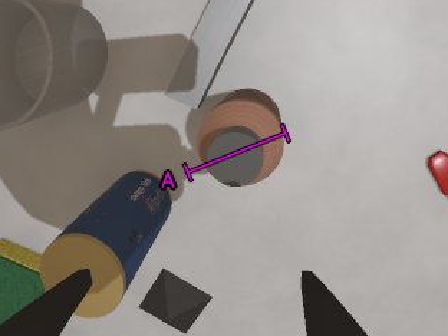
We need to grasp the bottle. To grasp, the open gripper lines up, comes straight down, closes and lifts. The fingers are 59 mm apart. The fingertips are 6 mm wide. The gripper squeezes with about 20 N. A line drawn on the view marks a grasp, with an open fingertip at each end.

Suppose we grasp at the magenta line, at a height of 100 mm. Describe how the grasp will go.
It's held firmly, and lifts cleanly.
